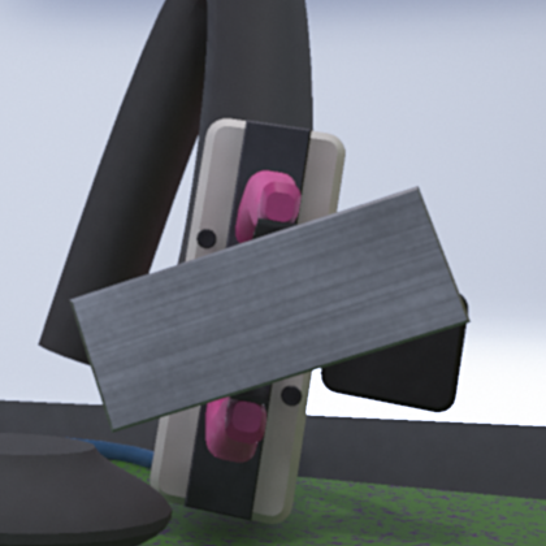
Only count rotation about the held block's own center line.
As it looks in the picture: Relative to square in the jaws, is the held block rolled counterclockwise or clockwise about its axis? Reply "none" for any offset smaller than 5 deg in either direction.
counterclockwise
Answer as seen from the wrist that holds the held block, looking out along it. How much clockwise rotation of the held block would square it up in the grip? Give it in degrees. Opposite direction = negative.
-28
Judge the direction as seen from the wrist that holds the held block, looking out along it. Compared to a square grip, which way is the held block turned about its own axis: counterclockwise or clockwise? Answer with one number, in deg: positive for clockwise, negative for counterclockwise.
28
